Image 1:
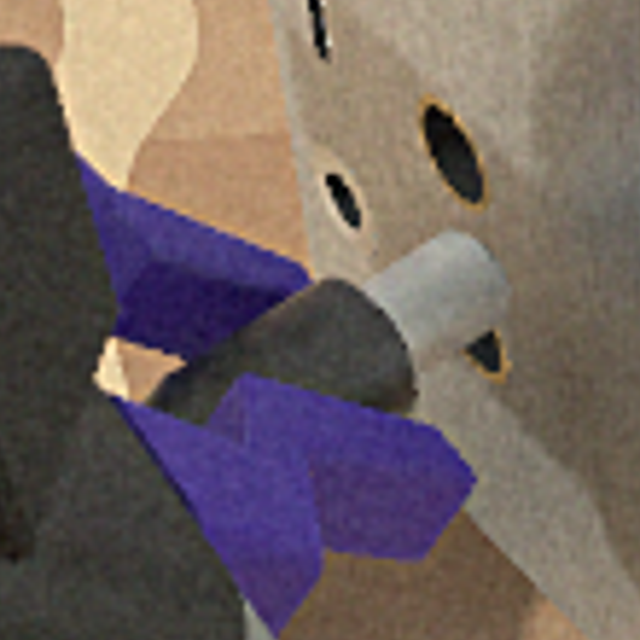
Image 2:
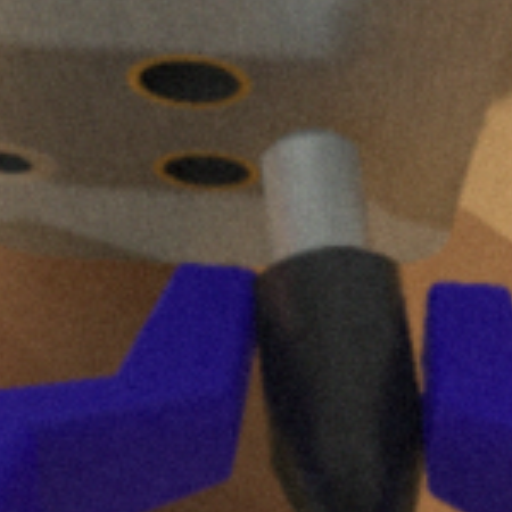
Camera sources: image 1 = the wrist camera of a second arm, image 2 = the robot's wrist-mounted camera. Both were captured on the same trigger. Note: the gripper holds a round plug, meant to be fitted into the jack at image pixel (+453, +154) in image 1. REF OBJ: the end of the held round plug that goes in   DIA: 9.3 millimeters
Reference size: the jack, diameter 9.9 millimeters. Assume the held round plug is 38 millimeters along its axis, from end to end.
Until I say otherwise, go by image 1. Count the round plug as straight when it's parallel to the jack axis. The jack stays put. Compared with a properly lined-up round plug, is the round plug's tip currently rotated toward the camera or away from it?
The tip is rotated 8.9° away from the camera.
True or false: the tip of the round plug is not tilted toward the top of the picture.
False
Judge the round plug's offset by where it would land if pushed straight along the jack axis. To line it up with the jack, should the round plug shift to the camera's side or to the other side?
the other side
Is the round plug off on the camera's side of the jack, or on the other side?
the camera's side
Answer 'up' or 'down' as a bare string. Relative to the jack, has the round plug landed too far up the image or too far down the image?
down
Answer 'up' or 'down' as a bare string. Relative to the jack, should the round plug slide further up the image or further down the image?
up
